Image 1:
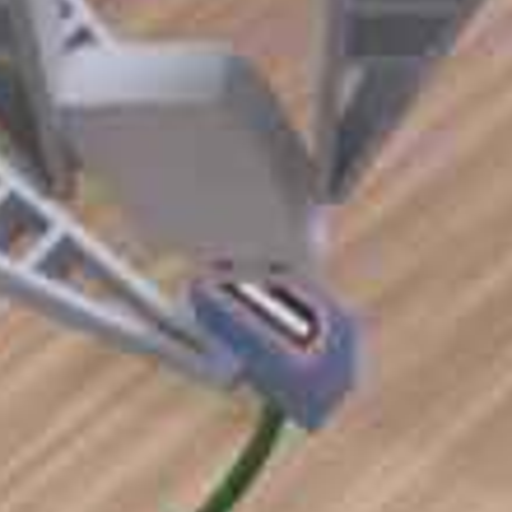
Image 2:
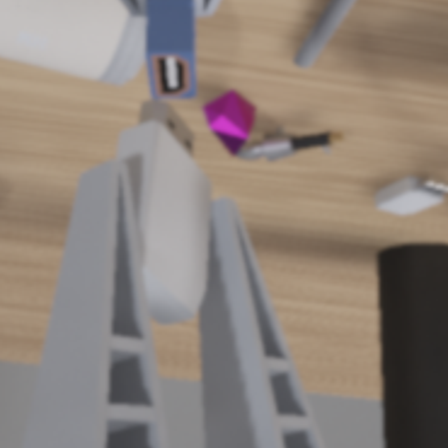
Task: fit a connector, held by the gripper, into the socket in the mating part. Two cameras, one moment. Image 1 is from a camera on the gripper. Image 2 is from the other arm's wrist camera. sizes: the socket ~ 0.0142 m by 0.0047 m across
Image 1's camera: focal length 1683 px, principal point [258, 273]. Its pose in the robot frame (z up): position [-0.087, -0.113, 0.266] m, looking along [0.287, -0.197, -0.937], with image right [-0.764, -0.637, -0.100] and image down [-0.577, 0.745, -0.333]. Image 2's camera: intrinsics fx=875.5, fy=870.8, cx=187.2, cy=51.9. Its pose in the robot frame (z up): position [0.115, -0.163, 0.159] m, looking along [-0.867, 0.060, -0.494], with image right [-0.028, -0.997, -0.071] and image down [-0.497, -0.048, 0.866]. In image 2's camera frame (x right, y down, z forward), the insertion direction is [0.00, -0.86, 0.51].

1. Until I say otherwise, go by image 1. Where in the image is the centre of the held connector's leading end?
[265, 268]

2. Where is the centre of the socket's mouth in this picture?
[269, 301]

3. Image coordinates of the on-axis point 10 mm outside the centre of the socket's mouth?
[264, 267]

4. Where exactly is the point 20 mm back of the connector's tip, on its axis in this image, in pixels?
[204, 171]

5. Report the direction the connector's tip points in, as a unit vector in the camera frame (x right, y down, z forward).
[0.31, 0.49, 0.81]

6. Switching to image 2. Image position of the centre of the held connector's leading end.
[171, 121]

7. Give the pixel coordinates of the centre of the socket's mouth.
[171, 76]

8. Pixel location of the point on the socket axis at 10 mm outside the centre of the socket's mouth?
[171, 122]

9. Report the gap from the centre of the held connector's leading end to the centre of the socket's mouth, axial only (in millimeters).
10

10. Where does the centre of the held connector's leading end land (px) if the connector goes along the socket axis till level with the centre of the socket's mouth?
[171, 76]

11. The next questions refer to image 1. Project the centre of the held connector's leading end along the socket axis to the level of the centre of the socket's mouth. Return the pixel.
[269, 301]

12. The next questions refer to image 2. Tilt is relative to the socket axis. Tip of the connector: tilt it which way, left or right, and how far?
4° to the left

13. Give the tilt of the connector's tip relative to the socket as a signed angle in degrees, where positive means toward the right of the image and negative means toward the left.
+4°

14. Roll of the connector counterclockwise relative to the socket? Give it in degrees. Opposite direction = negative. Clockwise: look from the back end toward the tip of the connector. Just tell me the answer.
29

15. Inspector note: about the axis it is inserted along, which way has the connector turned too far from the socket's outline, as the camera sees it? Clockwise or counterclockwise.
counterclockwise

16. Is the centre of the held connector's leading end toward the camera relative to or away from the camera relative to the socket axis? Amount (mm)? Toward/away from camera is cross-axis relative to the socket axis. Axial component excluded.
0 mm

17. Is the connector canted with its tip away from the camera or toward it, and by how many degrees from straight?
Tip away from the camera, 16°

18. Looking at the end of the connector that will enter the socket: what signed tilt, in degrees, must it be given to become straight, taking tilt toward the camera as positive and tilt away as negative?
16°

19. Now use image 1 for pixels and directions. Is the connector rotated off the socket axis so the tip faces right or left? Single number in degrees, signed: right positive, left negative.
14

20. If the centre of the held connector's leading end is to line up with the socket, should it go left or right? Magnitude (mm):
0 mm
